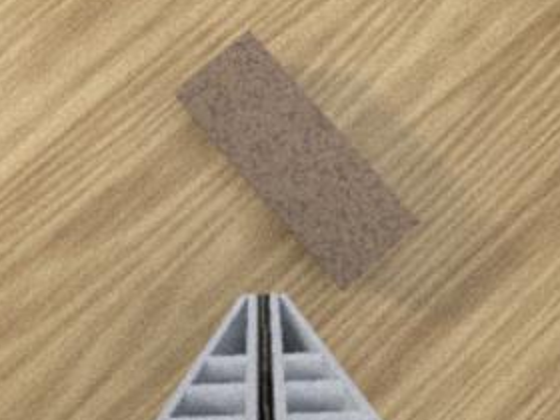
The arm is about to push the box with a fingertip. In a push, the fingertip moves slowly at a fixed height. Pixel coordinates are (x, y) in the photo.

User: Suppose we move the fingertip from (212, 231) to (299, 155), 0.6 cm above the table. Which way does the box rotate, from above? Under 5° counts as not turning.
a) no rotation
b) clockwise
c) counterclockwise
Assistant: a
